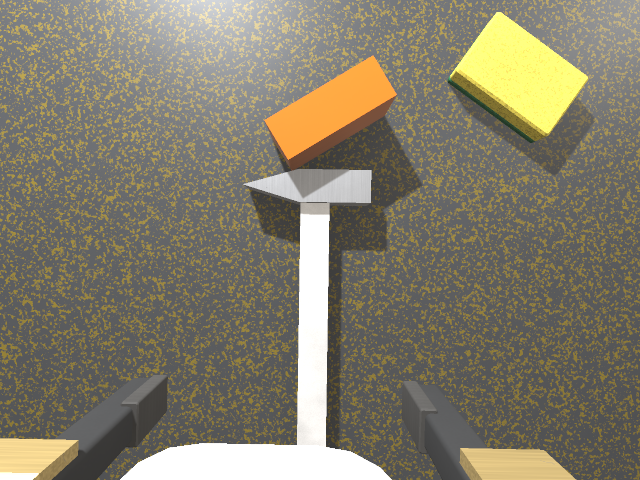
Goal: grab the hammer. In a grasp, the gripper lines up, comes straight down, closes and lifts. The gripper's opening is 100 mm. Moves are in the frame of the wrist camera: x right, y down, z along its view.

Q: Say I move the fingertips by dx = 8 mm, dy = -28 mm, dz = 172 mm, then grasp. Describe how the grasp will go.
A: It swings in the fingers, since they grip too far from its center of mass.

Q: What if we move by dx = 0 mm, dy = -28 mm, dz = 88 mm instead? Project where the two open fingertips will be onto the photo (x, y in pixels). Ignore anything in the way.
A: (224, 294) and (371, 298)
